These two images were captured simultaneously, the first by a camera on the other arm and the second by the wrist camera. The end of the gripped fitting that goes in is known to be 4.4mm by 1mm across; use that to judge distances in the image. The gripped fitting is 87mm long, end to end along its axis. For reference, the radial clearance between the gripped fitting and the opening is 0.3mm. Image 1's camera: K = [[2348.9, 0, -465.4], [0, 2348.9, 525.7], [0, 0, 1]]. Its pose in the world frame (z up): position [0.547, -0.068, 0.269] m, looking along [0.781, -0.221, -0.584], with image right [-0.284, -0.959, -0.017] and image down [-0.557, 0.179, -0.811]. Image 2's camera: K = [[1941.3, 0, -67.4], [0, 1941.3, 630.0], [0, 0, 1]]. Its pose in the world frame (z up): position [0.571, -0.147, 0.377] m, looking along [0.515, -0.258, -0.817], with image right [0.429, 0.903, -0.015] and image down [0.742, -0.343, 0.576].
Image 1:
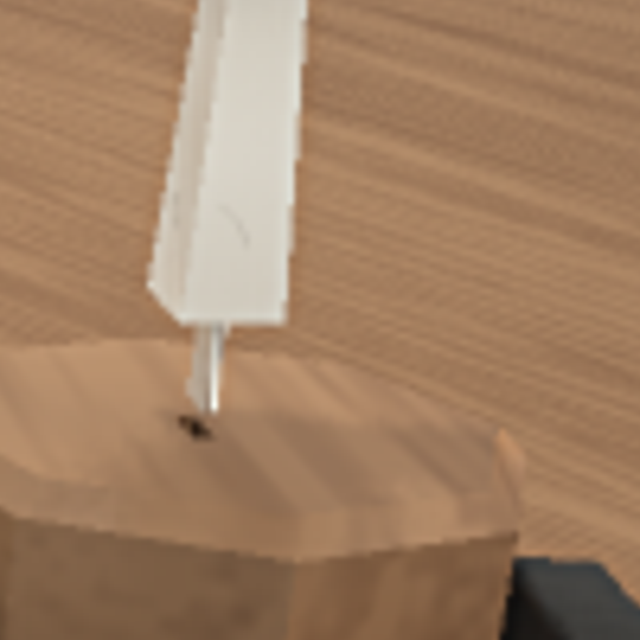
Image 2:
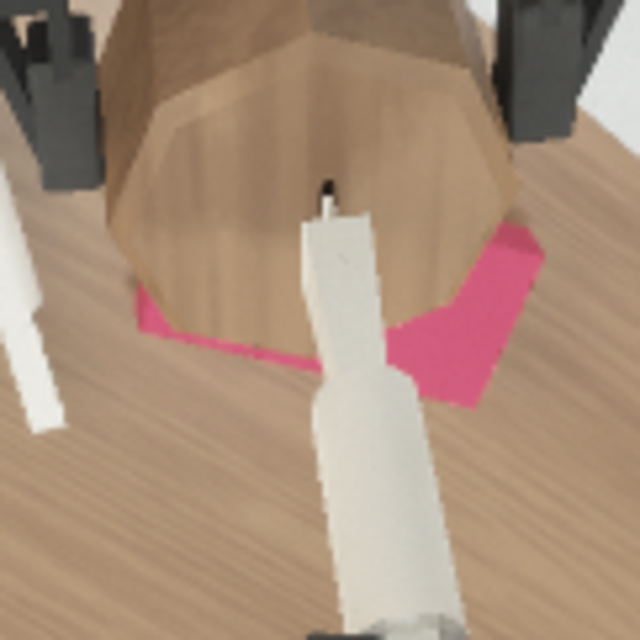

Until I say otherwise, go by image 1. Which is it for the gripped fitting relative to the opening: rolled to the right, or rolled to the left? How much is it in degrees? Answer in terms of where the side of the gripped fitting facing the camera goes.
Hard to tell from this view: probably between 11° left and 25° right. A closer look or another angle would help.
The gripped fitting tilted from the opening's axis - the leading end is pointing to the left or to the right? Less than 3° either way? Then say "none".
none
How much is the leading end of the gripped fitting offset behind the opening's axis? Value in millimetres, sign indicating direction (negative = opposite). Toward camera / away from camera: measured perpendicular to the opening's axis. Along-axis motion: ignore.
0.1
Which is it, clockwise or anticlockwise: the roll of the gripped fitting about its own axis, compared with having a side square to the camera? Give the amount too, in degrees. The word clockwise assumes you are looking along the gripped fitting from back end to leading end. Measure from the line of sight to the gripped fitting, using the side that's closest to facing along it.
Hard to tell from this view: somewhere between 11° anticlockwise and 55° anticlockwise. A closer look or another angle would help.
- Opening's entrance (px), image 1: x=194, y=428
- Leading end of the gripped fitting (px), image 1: x=201, y=403
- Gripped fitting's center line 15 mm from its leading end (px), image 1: x=229, y=183
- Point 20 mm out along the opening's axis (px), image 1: x=233, y=133
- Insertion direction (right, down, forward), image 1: [-0.03, 0.94, 0.35]
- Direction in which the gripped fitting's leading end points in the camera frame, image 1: [-0.02, 0.94, 0.34]
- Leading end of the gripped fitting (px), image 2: x=327, y=210
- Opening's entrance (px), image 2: x=328, y=199
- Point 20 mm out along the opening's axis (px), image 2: x=350, y=326
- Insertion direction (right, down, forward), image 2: [0.02, -0.78, 0.63]
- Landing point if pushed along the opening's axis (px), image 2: x=326, y=199
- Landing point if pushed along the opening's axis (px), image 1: x=198, y=428
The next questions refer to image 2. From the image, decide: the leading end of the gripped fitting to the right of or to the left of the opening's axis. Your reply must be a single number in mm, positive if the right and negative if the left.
-0.3
